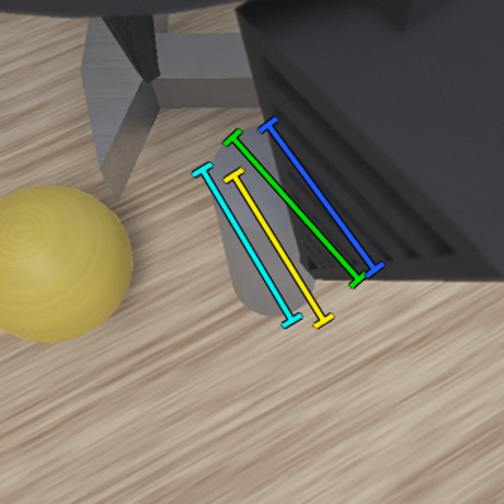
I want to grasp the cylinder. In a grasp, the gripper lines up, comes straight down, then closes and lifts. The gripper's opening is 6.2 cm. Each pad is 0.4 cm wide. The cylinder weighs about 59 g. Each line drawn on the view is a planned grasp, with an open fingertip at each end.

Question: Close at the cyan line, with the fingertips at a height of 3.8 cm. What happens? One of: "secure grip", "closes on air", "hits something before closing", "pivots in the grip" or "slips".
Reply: secure grip
